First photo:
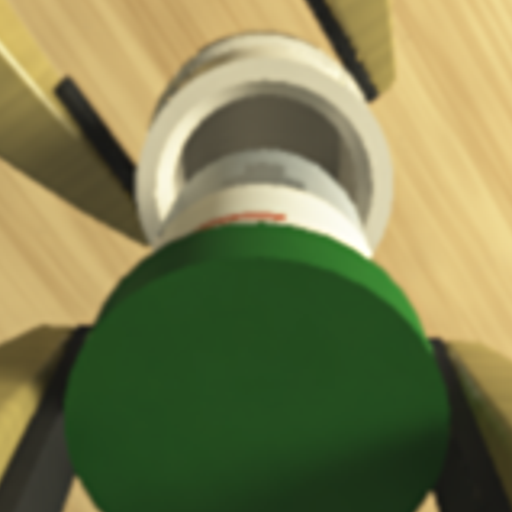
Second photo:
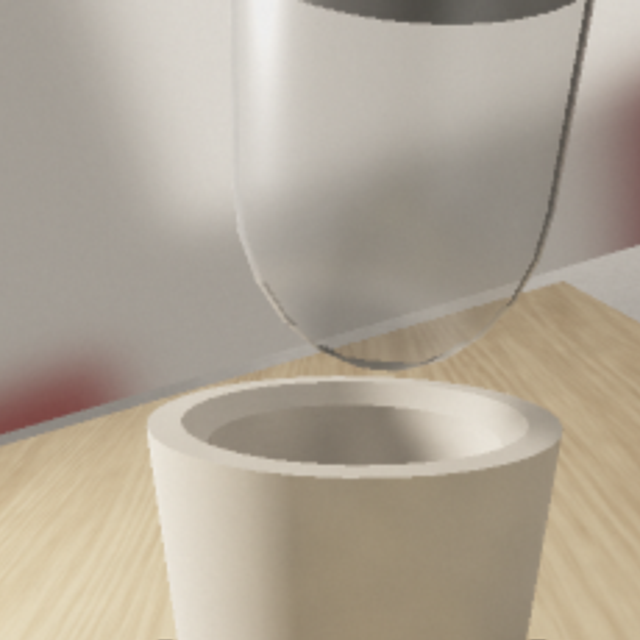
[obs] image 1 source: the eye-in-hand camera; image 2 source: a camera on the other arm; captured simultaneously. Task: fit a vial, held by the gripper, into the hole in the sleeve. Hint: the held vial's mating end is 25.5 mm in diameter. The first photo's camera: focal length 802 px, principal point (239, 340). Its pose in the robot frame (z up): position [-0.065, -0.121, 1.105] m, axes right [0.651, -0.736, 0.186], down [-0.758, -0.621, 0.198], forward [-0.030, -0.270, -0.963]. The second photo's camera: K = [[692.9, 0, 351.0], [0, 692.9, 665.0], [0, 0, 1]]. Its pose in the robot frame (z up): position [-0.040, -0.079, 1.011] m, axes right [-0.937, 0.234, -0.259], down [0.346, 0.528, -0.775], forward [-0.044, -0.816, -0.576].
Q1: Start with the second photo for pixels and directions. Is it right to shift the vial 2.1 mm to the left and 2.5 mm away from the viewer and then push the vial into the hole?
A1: Not yet. That move goes the wrong way. Swing the vial's back end 4° to the left, pivoting on its tip. Move the vial 2.1 mm to the left and 2.5 mm toward the viewer. Then guide it straight in.
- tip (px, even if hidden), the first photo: (262, 223)
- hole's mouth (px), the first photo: (264, 193)
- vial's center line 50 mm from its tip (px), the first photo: (255, 420)
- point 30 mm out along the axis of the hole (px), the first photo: (272, 259)
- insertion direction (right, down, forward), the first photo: [0.00, -0.40, 0.92]
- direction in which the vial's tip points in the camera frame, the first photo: [0.04, -0.45, 0.89]
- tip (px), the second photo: (379, 366)
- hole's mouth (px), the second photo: (354, 414)
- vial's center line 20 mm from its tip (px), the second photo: (404, 77)
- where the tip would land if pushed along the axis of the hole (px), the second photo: (377, 408)
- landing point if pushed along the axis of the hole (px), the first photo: (261, 216)
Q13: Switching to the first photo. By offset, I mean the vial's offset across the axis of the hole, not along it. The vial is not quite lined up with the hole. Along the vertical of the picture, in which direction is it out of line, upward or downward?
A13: Downward
